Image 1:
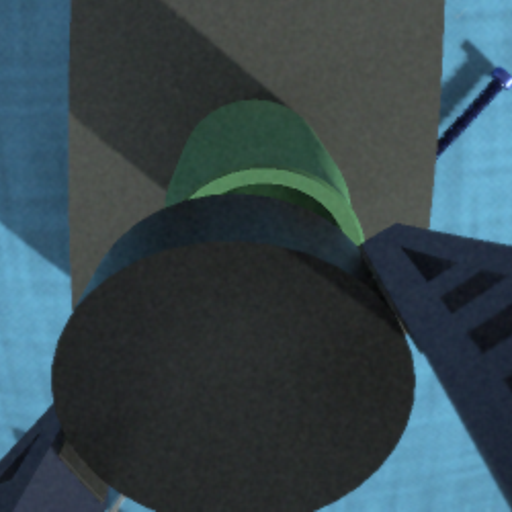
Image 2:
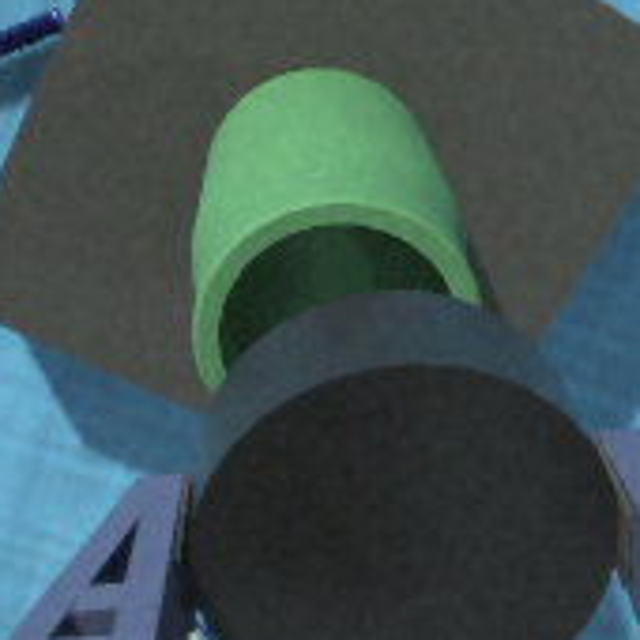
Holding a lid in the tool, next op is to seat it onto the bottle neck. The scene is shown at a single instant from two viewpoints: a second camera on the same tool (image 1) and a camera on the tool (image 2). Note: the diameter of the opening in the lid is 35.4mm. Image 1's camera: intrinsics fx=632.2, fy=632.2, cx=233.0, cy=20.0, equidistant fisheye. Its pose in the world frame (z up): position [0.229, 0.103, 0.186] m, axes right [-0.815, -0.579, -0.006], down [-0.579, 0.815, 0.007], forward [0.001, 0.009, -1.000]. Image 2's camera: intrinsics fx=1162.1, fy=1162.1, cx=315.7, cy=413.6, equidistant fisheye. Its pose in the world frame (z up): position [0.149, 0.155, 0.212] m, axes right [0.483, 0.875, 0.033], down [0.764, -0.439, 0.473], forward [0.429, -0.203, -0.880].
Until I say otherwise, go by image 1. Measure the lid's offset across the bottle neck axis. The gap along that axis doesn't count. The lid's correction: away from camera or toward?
Away from the camera.
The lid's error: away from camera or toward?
Toward the camera.
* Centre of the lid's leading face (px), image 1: [234, 334]
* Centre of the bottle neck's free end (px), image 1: [262, 265]
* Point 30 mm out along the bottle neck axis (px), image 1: [271, 356]
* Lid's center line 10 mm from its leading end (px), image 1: [233, 375]
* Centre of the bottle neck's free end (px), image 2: [339, 338]
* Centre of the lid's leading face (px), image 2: [389, 468]
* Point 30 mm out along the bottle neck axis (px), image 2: [355, 469]
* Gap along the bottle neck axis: 0.0254 m
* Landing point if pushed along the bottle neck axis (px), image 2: [370, 358]
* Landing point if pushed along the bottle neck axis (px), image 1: [235, 260]
